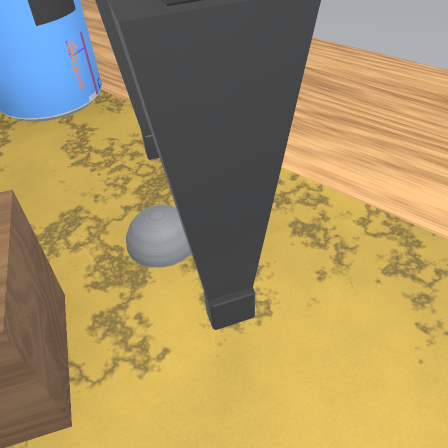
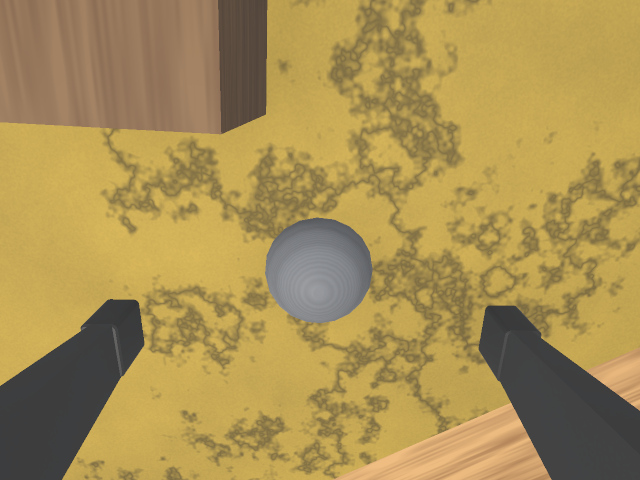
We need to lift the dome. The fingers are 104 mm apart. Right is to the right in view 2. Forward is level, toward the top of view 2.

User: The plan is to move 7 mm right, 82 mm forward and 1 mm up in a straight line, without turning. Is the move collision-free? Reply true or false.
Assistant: false
